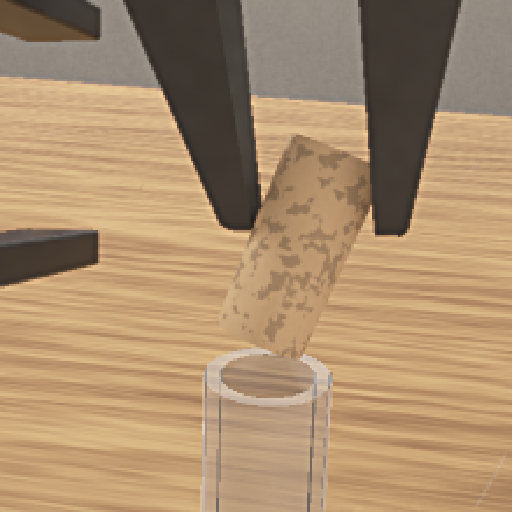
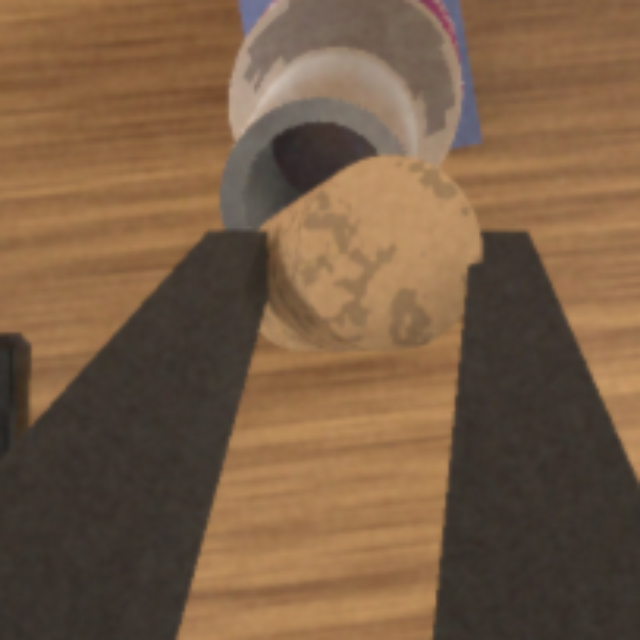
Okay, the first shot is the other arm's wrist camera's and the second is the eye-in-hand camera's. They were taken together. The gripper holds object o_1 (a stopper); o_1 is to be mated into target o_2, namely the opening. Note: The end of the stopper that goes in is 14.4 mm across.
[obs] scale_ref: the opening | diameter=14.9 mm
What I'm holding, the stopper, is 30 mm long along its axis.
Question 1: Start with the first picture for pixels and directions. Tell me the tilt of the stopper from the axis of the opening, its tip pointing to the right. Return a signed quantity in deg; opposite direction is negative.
-21

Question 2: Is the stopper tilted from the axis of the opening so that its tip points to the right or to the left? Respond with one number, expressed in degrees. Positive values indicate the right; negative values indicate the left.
-21

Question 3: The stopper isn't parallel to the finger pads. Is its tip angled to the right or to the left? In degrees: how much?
Left, 21°

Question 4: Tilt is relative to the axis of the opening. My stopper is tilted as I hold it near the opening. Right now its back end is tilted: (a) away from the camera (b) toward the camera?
a

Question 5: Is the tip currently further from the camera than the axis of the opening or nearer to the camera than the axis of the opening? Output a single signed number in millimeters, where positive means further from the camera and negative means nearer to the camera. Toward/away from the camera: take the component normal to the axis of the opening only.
-6

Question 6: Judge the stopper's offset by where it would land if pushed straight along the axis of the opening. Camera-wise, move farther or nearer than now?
Farther

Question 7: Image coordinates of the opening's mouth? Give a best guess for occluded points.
[268, 375]

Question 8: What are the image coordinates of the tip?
[259, 339]

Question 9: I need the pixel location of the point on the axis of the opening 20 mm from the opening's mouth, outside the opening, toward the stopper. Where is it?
[273, 252]

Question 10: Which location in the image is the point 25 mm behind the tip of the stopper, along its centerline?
[326, 181]

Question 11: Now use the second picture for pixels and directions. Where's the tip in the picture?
[308, 277]

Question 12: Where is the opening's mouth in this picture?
[317, 195]

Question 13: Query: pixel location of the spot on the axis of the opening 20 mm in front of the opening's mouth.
[302, 247]

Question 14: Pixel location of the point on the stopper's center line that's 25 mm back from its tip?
[378, 255]

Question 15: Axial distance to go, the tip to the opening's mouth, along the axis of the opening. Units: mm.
8 mm

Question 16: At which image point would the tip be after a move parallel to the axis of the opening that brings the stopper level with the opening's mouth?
[314, 253]

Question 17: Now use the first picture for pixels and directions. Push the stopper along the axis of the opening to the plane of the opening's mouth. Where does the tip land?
[257, 392]

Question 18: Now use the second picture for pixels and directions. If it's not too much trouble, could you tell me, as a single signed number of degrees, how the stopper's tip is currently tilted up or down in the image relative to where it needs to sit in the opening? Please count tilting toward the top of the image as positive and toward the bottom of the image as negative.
-18°

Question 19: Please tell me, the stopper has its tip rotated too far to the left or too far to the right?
Too far to the left.

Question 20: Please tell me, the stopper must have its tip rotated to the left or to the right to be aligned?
To the right.
